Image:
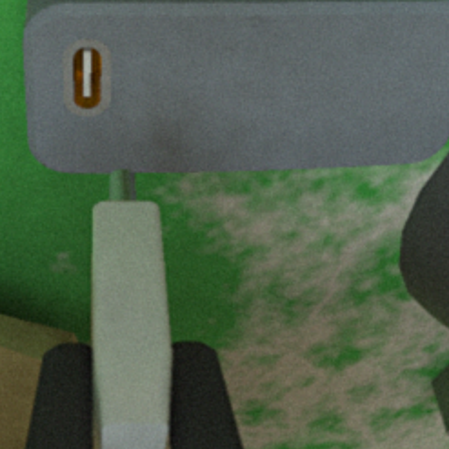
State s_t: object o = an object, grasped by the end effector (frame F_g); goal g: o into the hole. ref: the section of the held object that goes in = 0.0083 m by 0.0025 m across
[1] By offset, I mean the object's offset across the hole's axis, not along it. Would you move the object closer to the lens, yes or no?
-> Yes

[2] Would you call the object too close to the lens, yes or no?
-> No

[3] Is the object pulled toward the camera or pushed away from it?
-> pushed

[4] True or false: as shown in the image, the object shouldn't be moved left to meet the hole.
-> False
